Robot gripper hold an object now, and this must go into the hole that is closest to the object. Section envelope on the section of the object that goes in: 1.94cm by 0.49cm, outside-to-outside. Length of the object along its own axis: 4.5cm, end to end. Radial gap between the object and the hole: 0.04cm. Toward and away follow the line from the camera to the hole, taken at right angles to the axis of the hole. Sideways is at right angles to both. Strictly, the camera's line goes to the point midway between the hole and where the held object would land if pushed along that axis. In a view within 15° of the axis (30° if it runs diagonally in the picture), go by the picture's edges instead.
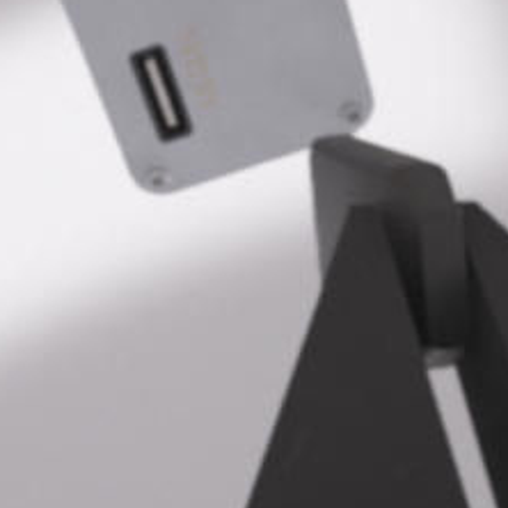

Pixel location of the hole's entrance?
(161, 94)

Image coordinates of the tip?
(326, 209)

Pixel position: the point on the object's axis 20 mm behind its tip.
(369, 235)

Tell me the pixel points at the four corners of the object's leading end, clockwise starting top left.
(306, 152), (335, 149), (345, 266), (316, 269)

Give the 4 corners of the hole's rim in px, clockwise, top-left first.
(133, 57), (159, 47), (189, 131), (163, 139)

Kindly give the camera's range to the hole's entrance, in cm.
21.3 cm

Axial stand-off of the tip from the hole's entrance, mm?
47.5 mm

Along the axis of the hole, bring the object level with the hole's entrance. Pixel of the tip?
(266, 90)

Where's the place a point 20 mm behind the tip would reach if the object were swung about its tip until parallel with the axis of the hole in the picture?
(361, 280)

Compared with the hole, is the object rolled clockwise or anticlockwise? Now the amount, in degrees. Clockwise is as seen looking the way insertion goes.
16° clockwise

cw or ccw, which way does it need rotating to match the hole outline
ccw

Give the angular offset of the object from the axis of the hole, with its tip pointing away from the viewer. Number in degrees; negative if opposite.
18

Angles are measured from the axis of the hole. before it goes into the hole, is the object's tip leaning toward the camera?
no

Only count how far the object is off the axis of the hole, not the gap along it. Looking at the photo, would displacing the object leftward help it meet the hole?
Yes
